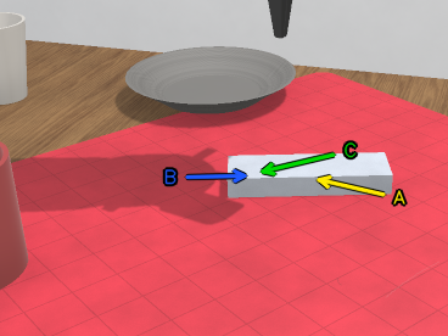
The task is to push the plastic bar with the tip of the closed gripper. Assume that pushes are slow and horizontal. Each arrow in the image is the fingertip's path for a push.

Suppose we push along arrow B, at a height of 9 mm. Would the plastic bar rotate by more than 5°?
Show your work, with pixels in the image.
The push goes from (187, 177) to (244, 175).
In the image, it goes mostly right.
The center of mass is at (308, 174).
The push's line passes through the center of mass.
Pushing right, through the center of mass, slides it with almost no turn.
Answer: No
